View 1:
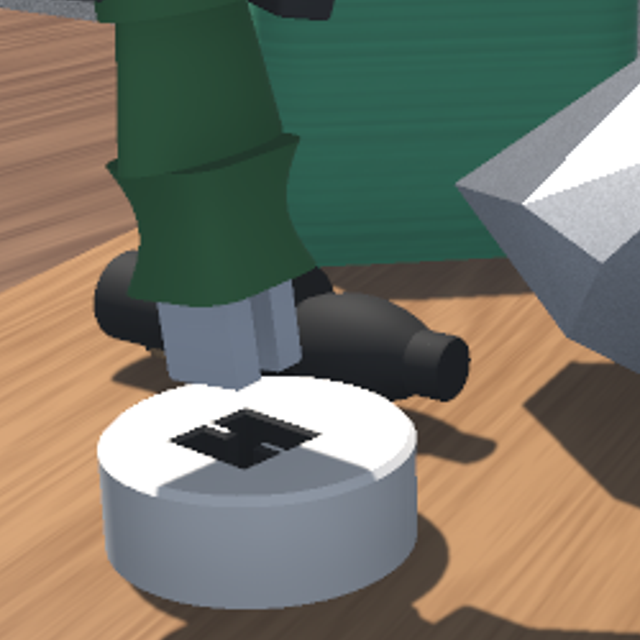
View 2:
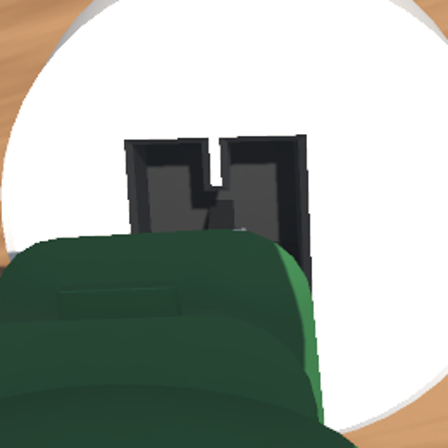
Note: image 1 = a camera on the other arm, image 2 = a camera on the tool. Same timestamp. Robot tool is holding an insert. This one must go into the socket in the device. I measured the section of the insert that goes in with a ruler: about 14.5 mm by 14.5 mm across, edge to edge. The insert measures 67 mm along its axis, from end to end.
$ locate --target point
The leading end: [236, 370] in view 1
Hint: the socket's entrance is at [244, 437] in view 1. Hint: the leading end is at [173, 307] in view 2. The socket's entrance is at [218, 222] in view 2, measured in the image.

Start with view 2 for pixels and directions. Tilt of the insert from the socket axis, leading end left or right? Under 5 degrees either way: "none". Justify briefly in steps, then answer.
Leading end at [173, 307]
20 mm back along its center line: [148, 396]
If it were straight, that would be at [160, 420]
The difference has a component of 13.6 px left
At about 13.3 px/mm, that's 13.6 / 13.3 = 1.0 mm
Its rear end leans asin(1.0 / 20) = 3° that way, so its leading end points right
Final answer: none
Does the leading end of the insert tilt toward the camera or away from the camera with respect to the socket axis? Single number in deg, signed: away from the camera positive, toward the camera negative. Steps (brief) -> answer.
Leading end at [173, 307]
20 mm back along its center line: [148, 396]
If it were straight, that would be at [160, 420]
The difference has a component of 21.0 px toward the camera
At about 11.91 px/mm, that's 21.0 / 11.91 = 1.8 mm
Its rear end leans asin(1.8 / 20) = 5° that way, so its leading end points away from the camera
Final answer: +5
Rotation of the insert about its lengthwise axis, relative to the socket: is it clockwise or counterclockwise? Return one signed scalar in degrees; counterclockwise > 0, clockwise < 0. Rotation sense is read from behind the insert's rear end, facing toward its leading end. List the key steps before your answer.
Across its leading end, its midline runs from [99, 310] to [249, 304]
Matched to the socket, that would run from [98, 306] to [250, 308]
So it's rolled about 3° counterclockwise
Final answer: +3
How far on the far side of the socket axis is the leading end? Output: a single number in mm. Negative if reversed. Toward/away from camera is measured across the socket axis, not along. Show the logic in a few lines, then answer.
View 2: leading end at [173, 307], socket at [218, 222]
View 1: leading end at [236, 370], socket at [244, 437]
Let g be the gap along the axis, d the offset away from view 2's camera, and s the offset to the right in view 2
s ≈ -3.6 mm
In view 2 it looks 8.0 mm out along the axis: 0.36 g + 0.93 d + 0.04 s = 8.0
In view 1 it looks 10.3 mm out along the axis: 0.92 g - 0.32 d + 0.23 s = 10.3
Solving: g = 13.3 mm, d = 3.6 mm
Final answer: +3.6
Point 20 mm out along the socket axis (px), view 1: [239, 319]
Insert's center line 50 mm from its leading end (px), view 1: [187, 45]
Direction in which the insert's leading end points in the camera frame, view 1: [0.11, 0.93, 0.34]
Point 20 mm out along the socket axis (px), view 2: [215, 307]
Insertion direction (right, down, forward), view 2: [0.19, -0.22, 0.96]
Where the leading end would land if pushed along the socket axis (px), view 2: [179, 251]
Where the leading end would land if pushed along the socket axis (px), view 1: [240, 450]
